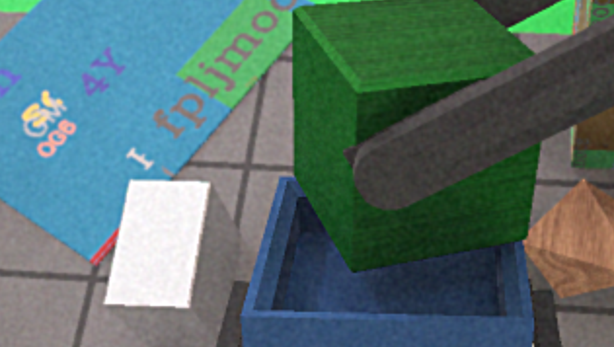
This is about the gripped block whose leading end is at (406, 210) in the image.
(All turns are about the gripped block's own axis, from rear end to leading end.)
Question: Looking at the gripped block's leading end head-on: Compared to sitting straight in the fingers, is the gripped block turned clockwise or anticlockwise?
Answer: Clockwise
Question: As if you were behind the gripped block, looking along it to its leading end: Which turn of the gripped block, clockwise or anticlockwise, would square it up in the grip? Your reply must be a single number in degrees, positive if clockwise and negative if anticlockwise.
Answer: +20
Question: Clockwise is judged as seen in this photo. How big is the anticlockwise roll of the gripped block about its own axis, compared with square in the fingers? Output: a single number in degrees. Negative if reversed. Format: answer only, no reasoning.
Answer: +20
